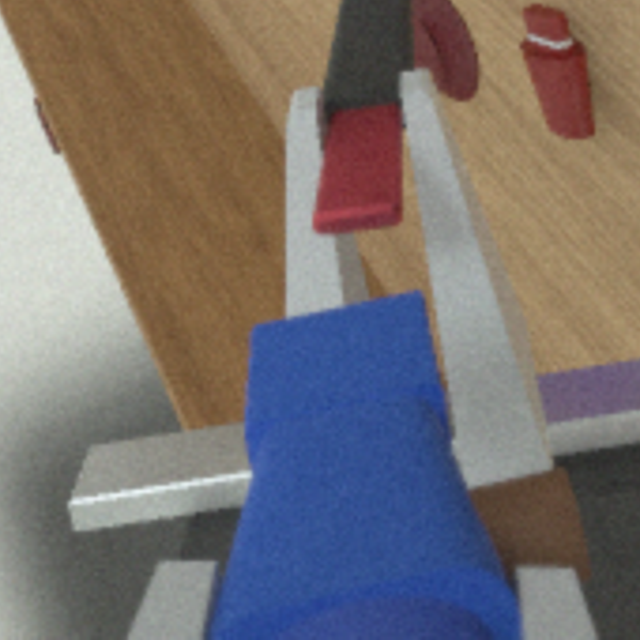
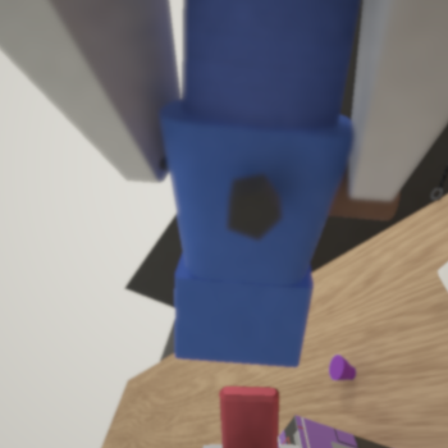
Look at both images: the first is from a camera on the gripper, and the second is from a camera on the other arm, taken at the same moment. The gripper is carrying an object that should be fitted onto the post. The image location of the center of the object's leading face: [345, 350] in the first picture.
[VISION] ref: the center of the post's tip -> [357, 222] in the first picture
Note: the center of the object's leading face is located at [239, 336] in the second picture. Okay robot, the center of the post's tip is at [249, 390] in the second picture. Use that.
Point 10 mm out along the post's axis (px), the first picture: [354, 261]
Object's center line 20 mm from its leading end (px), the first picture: [353, 475]
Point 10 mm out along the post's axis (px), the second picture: [248, 355]
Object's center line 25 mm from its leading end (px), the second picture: [250, 218]
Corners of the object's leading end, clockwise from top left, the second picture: [187, 308], [294, 317], [299, 369], [173, 360]
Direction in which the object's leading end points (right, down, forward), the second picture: [-0.09, 0.92, 0.37]
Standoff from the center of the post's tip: 20.4 mm
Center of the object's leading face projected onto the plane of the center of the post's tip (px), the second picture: [241, 414]
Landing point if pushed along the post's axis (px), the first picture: [352, 259]
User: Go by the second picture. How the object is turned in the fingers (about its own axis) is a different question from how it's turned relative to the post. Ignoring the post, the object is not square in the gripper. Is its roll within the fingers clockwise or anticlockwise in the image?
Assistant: Anticlockwise
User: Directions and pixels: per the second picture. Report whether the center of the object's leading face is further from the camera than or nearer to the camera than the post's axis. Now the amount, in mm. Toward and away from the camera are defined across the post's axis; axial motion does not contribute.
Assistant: 5.1 mm nearer
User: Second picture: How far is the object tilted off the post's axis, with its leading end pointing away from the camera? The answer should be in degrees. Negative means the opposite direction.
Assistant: +2
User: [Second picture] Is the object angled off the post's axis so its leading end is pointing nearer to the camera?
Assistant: No
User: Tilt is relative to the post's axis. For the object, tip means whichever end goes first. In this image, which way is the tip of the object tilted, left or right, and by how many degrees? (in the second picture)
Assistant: Left, 5 degrees
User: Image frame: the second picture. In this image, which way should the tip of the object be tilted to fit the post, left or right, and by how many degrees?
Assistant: Right, 5 degrees
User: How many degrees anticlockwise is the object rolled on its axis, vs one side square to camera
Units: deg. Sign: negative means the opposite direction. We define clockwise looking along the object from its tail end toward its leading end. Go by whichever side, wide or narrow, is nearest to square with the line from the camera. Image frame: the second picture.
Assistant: +1
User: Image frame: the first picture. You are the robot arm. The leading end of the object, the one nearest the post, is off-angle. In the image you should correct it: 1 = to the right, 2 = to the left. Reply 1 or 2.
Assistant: 1
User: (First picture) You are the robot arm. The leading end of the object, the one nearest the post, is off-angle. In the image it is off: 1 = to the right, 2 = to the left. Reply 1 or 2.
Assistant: 2
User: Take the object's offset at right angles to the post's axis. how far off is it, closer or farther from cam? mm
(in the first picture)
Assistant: farther, 5.4 mm
